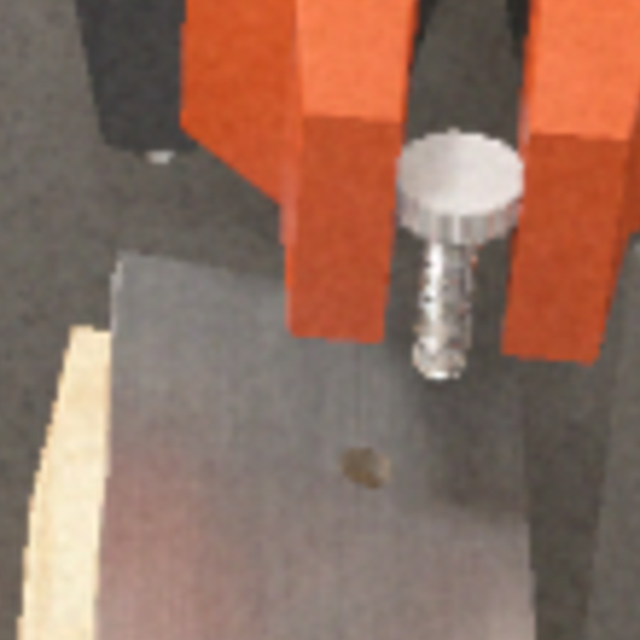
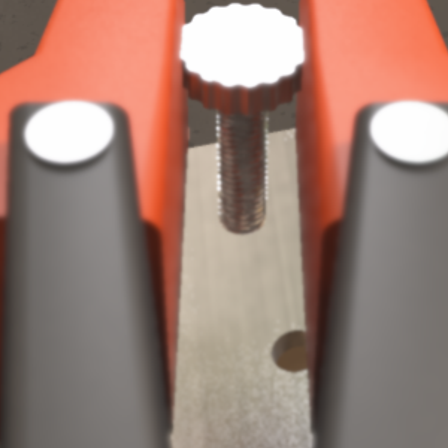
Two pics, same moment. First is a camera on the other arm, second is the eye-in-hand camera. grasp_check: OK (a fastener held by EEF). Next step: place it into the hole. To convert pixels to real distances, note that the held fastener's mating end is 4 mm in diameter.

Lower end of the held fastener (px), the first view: (439, 362)
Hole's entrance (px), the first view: (366, 467)
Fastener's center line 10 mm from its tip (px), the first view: (449, 262)
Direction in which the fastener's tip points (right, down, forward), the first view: [0.03, 0.72, 0.70]
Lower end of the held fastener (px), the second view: (242, 218)
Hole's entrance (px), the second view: (296, 350)
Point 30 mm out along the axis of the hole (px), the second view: (236, 100)
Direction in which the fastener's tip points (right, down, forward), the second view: [0.00, 0.79, 0.61]
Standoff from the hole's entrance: 14.7 mm
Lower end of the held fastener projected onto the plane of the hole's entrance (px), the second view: (270, 328)
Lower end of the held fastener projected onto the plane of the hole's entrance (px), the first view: (392, 496)
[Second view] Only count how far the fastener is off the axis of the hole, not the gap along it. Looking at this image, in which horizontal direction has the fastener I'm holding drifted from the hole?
To the left.
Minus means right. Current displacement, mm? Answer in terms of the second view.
1.8 mm
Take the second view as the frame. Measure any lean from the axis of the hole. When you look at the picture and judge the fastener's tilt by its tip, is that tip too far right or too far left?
The tip is too far left.
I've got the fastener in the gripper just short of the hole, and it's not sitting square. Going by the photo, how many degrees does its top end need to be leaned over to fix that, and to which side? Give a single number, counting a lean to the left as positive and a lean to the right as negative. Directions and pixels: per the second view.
10°
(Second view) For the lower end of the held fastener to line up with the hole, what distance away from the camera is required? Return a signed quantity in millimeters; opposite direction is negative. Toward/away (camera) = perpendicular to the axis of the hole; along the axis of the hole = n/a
-3.0
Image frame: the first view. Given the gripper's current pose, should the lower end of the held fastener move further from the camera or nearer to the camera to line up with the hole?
Further
